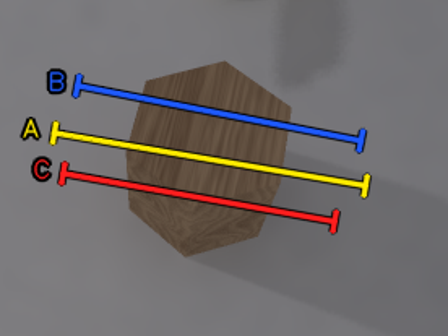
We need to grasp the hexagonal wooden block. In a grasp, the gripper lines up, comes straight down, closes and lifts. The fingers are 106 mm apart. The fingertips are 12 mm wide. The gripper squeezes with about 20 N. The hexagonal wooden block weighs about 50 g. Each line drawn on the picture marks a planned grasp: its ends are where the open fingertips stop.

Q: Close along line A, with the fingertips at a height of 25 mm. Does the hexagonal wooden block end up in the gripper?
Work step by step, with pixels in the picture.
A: Open fingertips: (54, 133) and (365, 185)
Way in: clear.
The fingers overlap it by 18 mm from their tips.
Width at the pads: 47 mm
Once gripped, the pads press on it head-on.
Weight: about 50 g
Center of mass: (204, 162), 1 mm horizontally from the middle of where it's gripped
The pads can hold that.
Answer: Yes
